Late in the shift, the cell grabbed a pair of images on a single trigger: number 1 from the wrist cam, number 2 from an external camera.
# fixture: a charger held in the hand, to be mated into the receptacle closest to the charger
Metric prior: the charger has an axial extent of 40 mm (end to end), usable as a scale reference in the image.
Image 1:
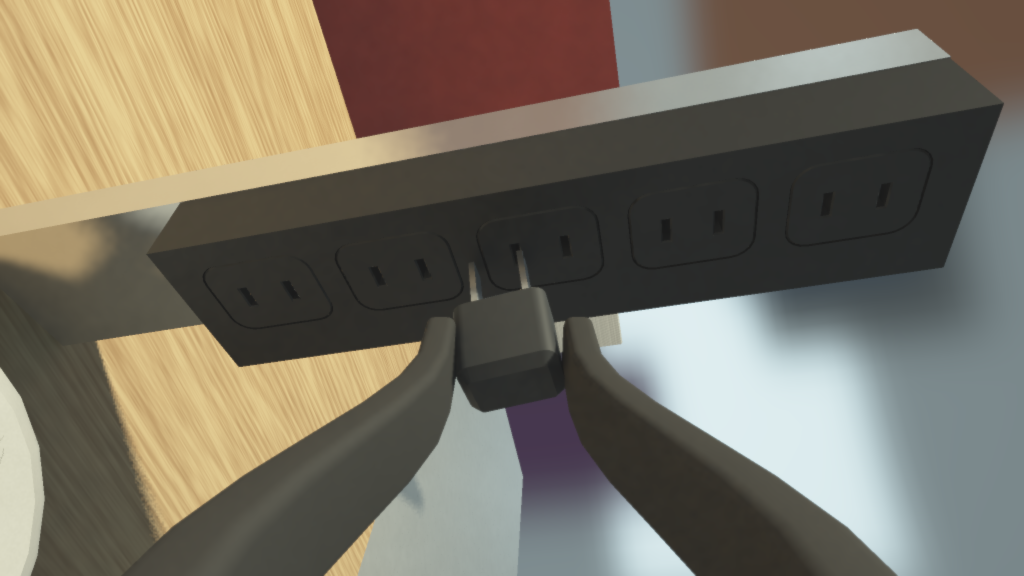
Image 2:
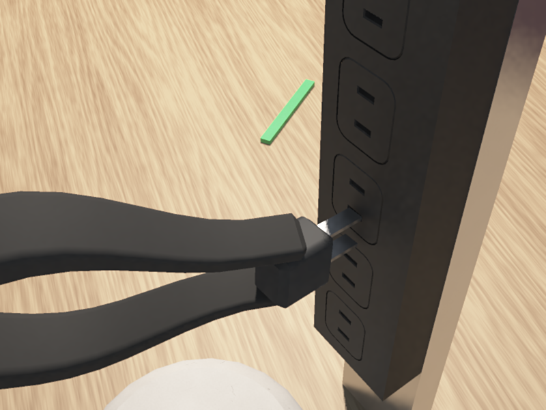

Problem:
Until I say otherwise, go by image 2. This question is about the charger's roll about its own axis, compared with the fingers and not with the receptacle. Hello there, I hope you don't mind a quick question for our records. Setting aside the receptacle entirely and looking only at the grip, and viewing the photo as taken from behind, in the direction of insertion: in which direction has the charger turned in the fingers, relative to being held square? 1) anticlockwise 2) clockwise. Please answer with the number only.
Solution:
1

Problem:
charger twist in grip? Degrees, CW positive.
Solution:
-14°

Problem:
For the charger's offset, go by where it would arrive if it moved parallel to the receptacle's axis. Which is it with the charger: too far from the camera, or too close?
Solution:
Too far from the camera, 9 mm.

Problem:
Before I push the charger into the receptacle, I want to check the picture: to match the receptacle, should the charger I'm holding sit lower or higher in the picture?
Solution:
higher

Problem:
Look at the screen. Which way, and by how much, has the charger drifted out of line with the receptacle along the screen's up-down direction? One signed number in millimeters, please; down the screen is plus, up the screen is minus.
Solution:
+8 mm

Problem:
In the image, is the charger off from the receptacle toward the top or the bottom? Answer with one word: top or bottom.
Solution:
bottom

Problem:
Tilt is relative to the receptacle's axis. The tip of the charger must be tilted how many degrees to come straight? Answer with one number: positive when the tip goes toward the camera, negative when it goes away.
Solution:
+6°

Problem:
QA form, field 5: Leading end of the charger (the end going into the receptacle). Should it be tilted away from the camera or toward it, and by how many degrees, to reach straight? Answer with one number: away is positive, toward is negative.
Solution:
-6°

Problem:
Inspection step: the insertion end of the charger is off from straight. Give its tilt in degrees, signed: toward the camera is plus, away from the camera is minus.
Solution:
-6°
